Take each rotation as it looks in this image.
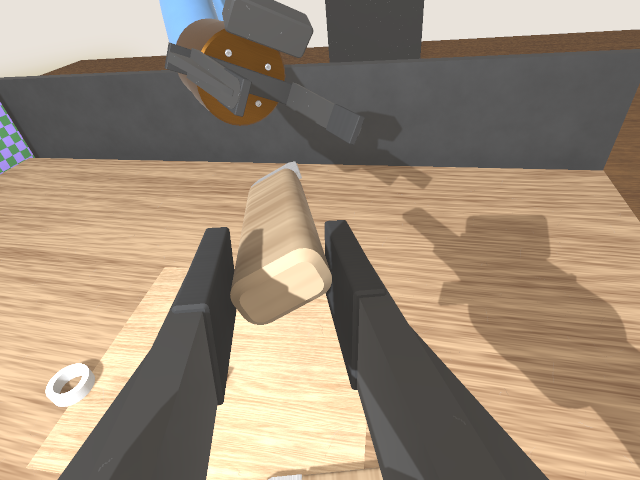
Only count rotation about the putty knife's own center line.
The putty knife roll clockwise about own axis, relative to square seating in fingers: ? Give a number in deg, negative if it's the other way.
-27

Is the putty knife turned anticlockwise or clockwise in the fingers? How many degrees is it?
Anticlockwise, 27 degrees

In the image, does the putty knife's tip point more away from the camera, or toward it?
Away
